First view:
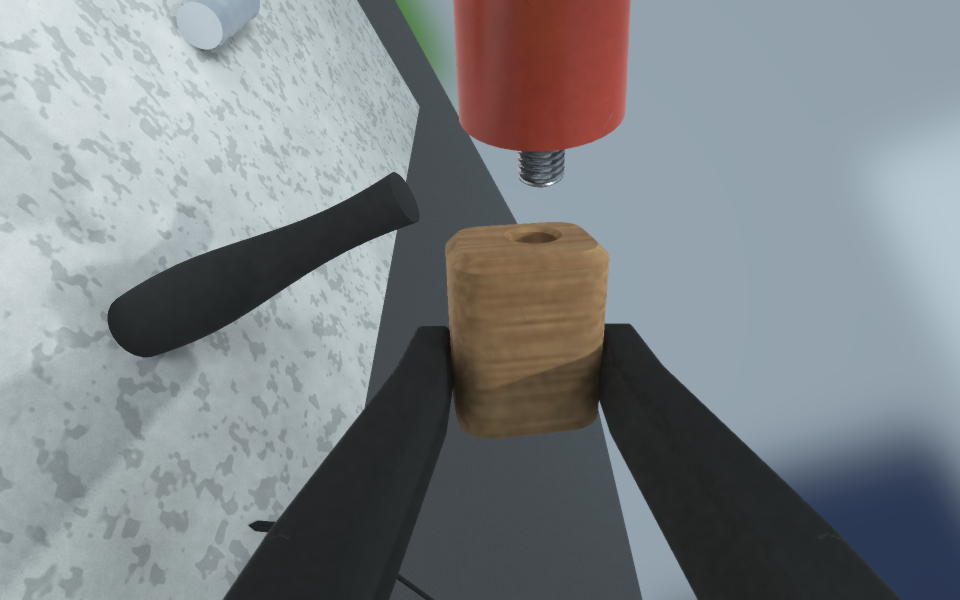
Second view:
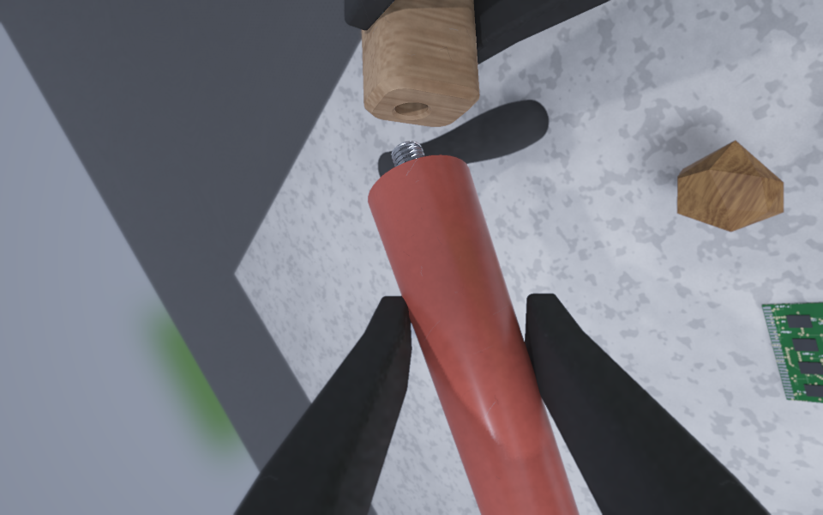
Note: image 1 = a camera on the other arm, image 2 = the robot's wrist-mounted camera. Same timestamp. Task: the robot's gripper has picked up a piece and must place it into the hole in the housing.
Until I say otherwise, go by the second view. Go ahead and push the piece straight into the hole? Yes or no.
No. Tilt the piece's rear end 14 degrees left and 16 degrees away from the camera, pivoting on its tip. Shift the piece 2 mm right. Then push it straight in.

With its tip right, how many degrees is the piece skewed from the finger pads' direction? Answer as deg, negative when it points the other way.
-16
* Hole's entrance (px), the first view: [532, 234]
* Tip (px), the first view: [540, 175]
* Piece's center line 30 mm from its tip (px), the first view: [540, 24]
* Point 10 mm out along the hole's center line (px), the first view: [533, 188]
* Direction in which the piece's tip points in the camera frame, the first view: [0.08, 0.71, 0.70]
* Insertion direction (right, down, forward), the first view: [0.02, 0.91, 0.40]
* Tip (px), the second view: [406, 150]
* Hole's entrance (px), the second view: [411, 111]
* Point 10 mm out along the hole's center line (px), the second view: [413, 142]
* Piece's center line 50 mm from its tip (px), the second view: [456, 297]
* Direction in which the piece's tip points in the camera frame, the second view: [-0.27, -0.88, 0.39]
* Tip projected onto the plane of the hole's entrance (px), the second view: [404, 112]
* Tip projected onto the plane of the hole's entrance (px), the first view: [539, 232]

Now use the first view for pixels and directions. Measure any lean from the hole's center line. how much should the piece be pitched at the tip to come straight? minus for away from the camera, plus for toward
+21°

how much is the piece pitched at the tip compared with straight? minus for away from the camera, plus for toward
-21°
